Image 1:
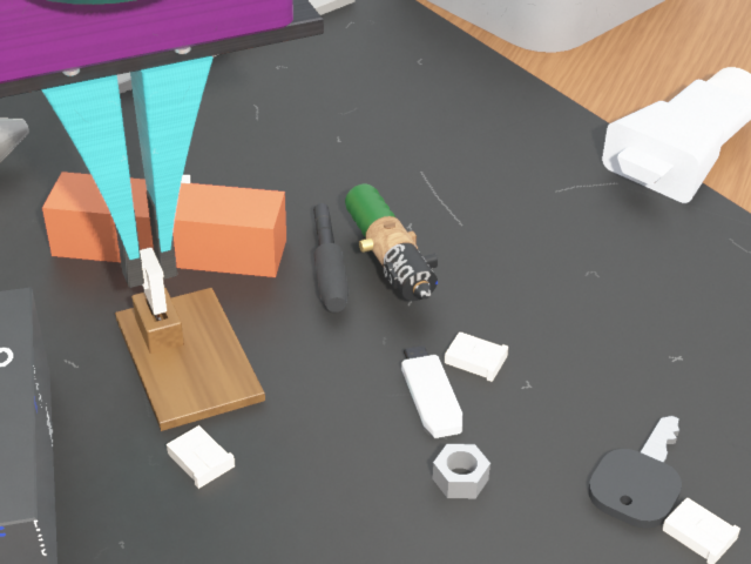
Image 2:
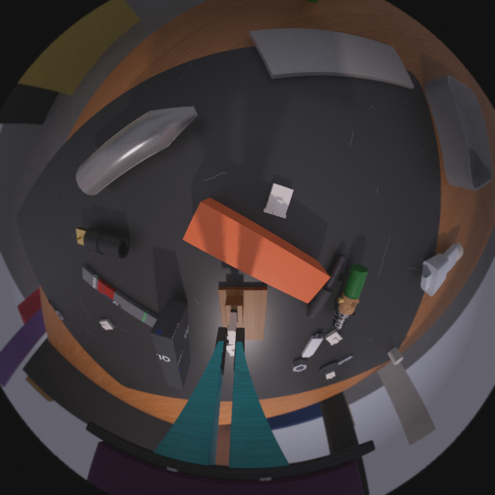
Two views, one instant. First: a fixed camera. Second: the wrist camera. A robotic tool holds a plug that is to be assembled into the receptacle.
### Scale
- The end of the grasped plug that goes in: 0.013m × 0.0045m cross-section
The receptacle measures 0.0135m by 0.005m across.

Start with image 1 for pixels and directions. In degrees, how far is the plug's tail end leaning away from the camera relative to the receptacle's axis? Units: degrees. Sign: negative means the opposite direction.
0

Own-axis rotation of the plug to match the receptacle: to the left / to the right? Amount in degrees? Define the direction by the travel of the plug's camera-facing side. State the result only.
0 degrees
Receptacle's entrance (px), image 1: (156, 308)
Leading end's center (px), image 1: (155, 302)
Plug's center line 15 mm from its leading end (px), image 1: (151, 270)
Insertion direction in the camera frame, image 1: [-0.02, 0.76, 0.65]
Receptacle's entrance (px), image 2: (234, 315)
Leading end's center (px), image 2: (233, 318)
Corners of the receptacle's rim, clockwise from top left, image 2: (230, 309), (237, 309), (237, 322), (231, 321)
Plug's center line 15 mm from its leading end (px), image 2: (232, 333)
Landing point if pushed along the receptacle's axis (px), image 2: (234, 315)
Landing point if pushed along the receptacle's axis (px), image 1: (156, 308)

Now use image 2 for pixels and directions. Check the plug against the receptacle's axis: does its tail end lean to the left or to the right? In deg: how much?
0 degrees
